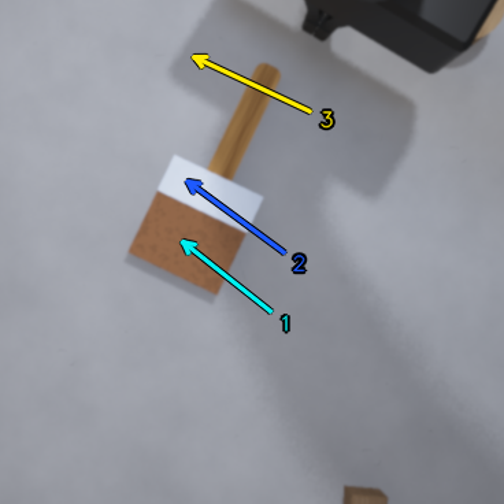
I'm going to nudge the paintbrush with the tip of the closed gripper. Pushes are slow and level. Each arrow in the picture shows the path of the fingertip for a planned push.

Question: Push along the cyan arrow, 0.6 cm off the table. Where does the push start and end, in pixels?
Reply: From (270, 311) to (183, 242)

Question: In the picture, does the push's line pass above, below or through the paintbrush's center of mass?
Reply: Below it

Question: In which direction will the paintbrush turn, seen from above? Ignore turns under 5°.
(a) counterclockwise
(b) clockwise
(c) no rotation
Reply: b
